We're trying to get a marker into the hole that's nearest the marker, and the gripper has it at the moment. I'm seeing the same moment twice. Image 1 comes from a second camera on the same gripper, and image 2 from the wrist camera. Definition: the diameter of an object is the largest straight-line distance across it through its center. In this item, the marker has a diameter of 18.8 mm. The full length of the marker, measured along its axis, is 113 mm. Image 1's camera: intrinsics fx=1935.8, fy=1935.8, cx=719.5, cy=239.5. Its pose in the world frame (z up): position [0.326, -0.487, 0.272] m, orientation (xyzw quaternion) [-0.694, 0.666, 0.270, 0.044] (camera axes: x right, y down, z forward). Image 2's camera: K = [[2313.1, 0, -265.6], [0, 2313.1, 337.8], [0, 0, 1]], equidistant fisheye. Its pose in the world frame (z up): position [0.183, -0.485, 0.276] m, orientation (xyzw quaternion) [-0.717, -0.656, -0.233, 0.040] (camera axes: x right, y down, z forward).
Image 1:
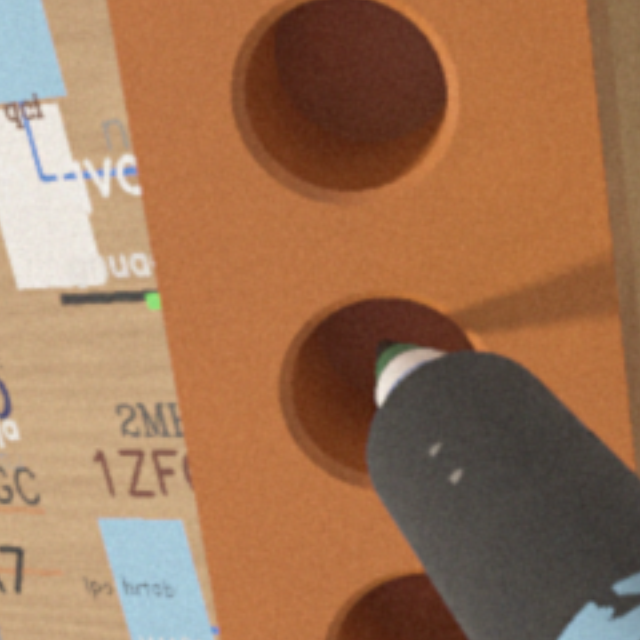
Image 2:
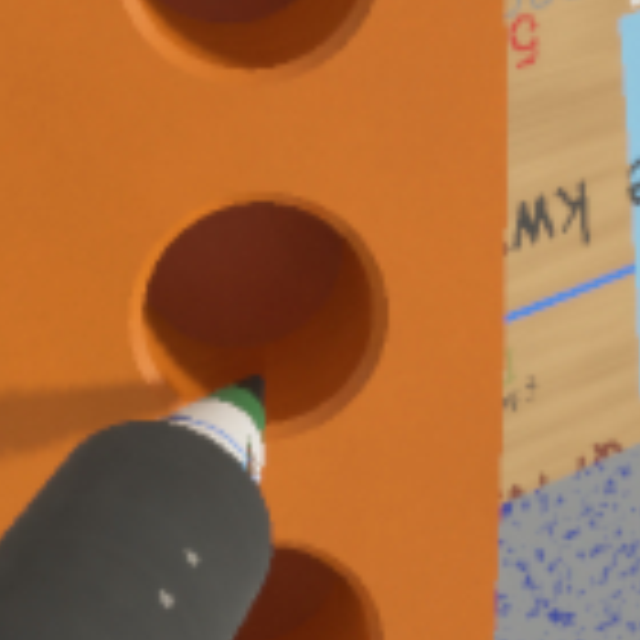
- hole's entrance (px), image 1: (387, 392)
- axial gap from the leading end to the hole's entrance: 1.4 mm

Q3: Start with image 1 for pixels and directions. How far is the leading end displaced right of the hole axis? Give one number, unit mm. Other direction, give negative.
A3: -1.5

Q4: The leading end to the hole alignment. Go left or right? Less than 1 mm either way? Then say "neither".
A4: right
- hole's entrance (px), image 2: (259, 319)
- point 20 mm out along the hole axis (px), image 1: (371, 462)
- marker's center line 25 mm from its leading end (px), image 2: (187, 486)

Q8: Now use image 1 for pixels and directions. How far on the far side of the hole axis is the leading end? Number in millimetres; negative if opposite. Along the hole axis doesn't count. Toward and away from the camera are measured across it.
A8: -5.7

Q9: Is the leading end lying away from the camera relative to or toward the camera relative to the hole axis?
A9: toward
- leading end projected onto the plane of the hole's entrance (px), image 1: (386, 343)
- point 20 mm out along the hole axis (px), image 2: (279, 390)
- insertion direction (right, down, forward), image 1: [-0.08, -0.29, 0.96]
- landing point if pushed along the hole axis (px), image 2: (254, 379)
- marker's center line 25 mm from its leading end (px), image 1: (440, 416)
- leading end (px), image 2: (255, 384)

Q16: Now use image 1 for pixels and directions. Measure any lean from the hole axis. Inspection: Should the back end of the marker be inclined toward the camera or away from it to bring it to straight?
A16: The back end should be inclined 7° away from the camera.
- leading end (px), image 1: (384, 347)

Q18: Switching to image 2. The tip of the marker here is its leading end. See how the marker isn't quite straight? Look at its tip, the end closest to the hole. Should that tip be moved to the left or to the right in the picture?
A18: Left

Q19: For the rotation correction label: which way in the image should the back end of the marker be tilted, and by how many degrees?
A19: Right, 18°
